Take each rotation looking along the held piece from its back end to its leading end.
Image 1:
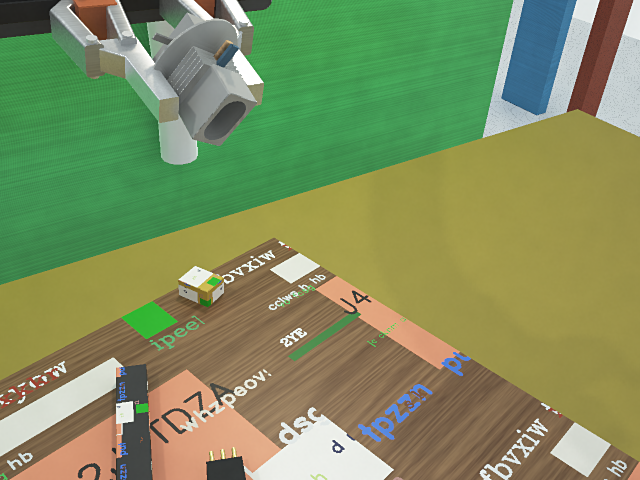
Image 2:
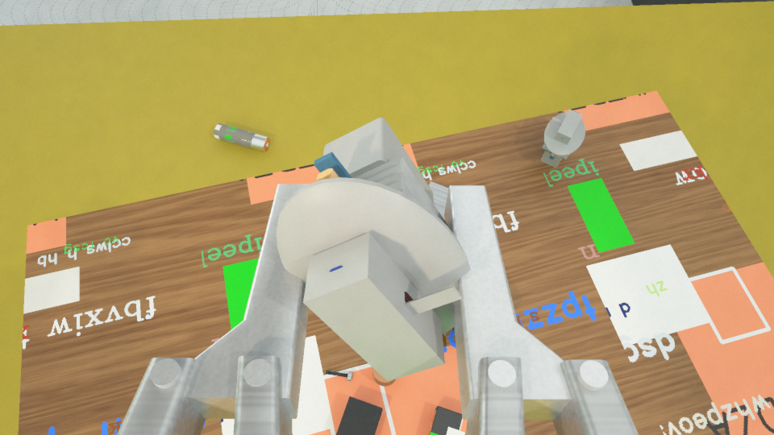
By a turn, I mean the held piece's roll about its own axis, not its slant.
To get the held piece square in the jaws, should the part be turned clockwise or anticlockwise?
clockwise
